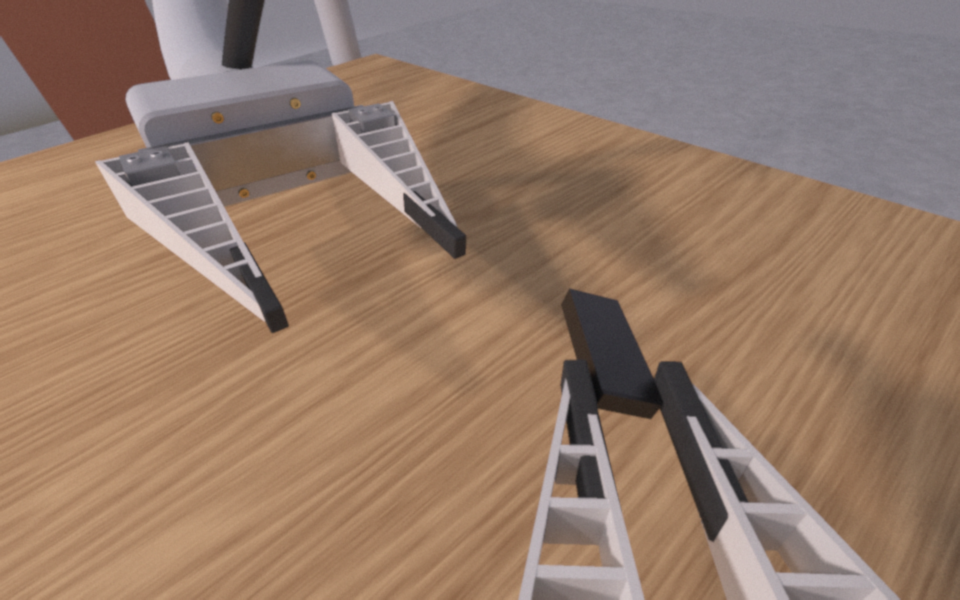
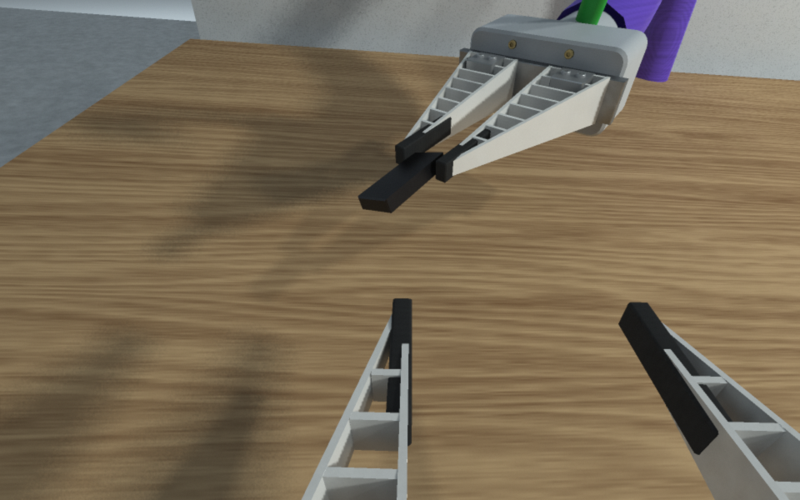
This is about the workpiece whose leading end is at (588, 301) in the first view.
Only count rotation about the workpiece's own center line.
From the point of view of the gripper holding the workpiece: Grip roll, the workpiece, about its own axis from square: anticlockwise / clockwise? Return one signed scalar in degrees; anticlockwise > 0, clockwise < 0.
-17

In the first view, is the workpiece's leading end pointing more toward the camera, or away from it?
away

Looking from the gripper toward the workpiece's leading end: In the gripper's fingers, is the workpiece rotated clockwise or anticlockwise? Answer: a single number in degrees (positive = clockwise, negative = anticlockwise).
+17

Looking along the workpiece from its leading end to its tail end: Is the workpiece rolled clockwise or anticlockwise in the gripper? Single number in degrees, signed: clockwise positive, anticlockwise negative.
-17
